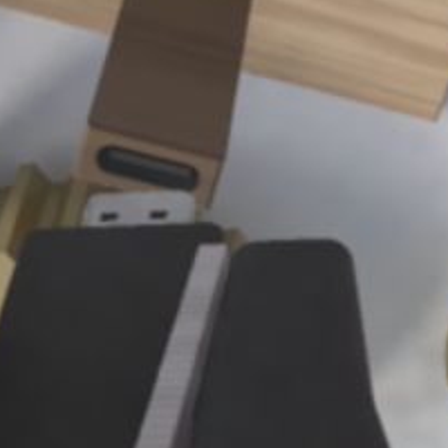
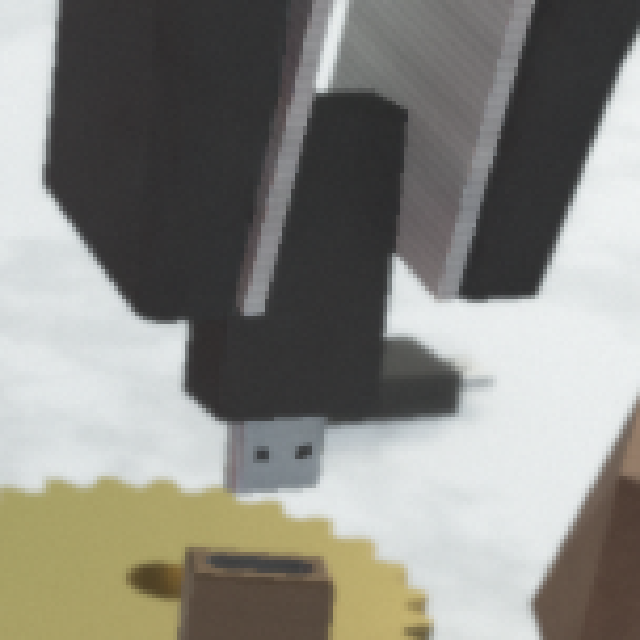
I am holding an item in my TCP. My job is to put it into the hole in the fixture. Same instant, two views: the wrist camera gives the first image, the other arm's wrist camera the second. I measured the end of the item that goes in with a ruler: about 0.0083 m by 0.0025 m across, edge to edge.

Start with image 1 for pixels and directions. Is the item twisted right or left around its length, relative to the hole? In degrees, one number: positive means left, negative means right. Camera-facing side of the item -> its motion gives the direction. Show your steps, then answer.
Across its tip, its midline runs from (87, 206) to (195, 202)
Matched to the hole, that would run from (88, 190) to (194, 217)
So it's rolled about 20° left
=> 20
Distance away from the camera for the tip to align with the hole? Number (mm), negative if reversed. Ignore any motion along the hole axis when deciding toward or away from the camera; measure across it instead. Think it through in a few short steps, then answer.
Image 1: tip at (141, 204), hole at (148, 169)
Image 2: tip at (271, 486), hole at (259, 564)
Let g be the gap along the axis, d the offset away from image 1's camera, and s the offset to the right in image 1
s ≈ 0.1 mm
In image 1 it looks 2.7 mm out along the axis: 0.57 g + 0.82 d = 2.7
In image 2 it looks 6.1 mm out along the axis: 0.91 g + 0.4 d - 0.09 s = 6.1
Solving: g = 7.6 mm, d = -2.0 mm
=> 2.0
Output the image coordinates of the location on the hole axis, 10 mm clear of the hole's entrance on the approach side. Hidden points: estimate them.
(131, 243)
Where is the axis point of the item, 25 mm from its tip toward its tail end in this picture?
(90, 428)
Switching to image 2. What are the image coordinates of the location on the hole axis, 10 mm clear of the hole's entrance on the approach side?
(271, 447)
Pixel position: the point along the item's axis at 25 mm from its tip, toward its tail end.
(301, 184)
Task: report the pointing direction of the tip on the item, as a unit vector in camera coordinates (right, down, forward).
[-0.05, 0.97, 0.22]
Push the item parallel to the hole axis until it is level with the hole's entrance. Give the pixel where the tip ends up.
(262, 574)
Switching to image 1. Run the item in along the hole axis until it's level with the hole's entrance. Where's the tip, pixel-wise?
(154, 149)
